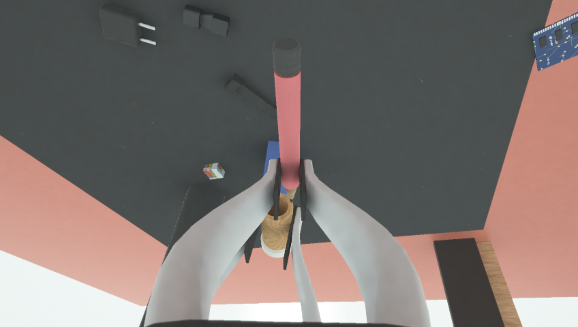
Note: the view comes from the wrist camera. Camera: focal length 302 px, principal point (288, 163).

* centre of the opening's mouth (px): (276, 205)
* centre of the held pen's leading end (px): (291, 201)
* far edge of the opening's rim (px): (276, 195)
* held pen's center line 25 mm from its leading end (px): (290, 179)
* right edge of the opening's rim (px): (288, 205)
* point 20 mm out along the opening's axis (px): (275, 188)
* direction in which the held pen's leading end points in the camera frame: [0.02, 0.62, 0.79]
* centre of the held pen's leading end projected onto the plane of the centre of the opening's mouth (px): (291, 209)
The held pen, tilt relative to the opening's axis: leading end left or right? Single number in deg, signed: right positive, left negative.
1.8
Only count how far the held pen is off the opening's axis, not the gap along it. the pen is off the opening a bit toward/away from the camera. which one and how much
toward, 3.1 mm
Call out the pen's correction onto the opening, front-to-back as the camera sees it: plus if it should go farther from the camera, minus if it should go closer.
+3.1 mm
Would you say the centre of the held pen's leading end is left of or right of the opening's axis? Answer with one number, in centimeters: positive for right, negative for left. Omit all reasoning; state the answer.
1.01
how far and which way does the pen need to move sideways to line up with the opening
10.1 mm left
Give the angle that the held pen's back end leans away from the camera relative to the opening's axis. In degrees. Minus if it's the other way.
-2.7
